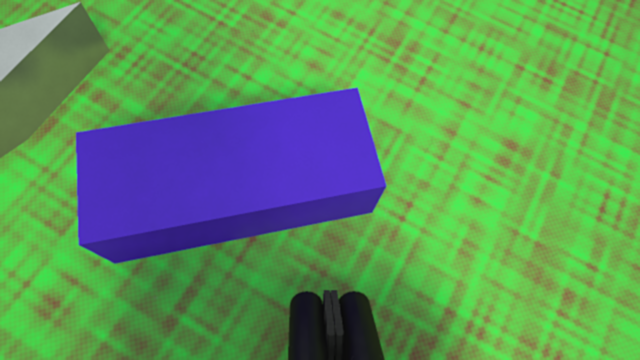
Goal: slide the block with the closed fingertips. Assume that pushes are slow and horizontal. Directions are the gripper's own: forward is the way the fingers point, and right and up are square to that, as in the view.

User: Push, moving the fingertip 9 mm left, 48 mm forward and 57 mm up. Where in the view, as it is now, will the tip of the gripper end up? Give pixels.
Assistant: (305, 128)

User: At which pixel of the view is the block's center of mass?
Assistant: (235, 175)

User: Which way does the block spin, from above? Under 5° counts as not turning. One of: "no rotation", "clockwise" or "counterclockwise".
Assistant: counterclockwise

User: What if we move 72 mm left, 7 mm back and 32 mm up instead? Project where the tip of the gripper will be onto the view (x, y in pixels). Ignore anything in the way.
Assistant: (102, 239)

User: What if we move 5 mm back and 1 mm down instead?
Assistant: (330, 323)

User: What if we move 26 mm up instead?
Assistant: (331, 246)

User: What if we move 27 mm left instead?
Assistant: (252, 313)

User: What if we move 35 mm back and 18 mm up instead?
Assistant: (339, 333)
